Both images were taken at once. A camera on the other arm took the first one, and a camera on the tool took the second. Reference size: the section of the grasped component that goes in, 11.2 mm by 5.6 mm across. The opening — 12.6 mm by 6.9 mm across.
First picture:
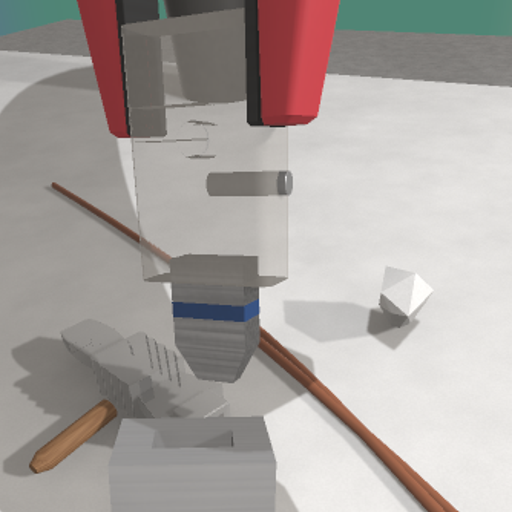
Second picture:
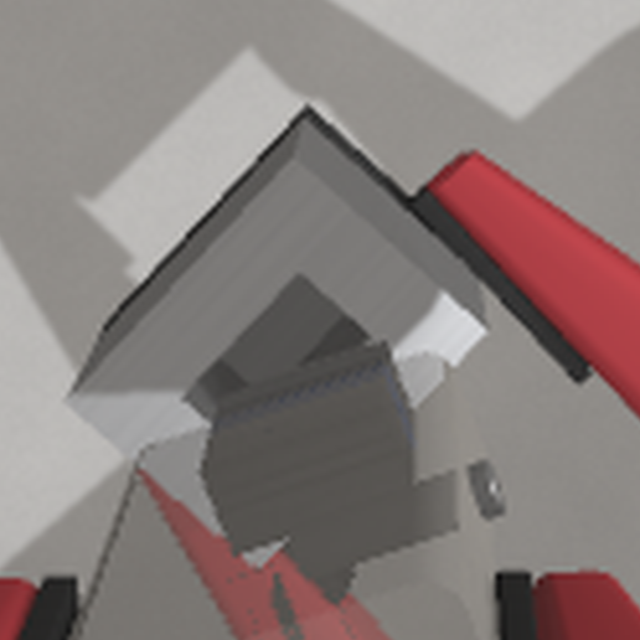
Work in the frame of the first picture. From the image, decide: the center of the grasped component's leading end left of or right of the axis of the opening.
right
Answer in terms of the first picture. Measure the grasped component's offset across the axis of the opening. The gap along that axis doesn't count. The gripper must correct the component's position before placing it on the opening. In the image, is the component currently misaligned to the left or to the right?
To the right
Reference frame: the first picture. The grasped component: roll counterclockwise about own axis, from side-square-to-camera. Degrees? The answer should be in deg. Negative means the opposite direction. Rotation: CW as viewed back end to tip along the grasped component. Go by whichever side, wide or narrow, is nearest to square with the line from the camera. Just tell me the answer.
-26
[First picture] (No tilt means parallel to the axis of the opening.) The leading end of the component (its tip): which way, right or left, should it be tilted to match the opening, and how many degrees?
Left, 2°
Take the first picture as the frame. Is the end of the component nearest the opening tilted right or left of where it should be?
right
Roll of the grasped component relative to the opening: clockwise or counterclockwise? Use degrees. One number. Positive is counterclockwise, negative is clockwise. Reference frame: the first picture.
-27
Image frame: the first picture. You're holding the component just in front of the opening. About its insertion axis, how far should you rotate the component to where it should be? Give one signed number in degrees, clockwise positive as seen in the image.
-27°
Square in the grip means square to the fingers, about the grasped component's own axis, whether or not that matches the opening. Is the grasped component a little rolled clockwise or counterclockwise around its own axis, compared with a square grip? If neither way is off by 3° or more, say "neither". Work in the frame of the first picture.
counterclockwise
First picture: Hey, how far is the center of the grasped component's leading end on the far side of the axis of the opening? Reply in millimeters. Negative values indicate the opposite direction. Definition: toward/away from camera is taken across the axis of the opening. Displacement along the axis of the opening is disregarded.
-1
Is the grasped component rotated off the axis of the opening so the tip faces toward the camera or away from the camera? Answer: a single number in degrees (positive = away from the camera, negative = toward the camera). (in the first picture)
1
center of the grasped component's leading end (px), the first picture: (219, 378)
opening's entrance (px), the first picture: (193, 438)
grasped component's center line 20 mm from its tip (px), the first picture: (213, 242)
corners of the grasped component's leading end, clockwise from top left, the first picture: (197, 379), (206, 373), (240, 377), (232, 383)
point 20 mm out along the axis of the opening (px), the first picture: (190, 313)
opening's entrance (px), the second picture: (276, 367)
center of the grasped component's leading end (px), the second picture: (322, 380)
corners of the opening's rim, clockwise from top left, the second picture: (299, 271), (371, 335), (252, 460), (180, 398)
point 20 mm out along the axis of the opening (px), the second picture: (257, 460)
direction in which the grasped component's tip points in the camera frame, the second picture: [0.00, -0.21, 0.98]
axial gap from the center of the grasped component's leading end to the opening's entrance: 10 mm
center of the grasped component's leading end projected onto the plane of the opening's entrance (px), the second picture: (327, 337)
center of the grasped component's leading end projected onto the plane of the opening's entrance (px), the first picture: (219, 441)
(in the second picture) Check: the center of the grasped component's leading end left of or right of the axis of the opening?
right
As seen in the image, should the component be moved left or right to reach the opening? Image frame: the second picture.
Left
